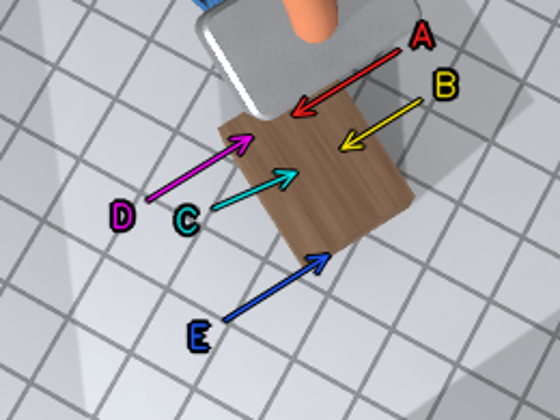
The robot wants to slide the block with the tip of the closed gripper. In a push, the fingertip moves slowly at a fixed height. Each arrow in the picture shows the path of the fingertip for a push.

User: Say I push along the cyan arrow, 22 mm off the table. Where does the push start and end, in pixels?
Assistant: From (213, 208) to (294, 172)

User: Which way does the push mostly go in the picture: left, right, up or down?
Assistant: right

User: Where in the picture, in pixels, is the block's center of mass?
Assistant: (315, 168)

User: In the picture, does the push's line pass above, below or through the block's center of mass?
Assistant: Through it

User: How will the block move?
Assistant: It slides along with almost no turn.
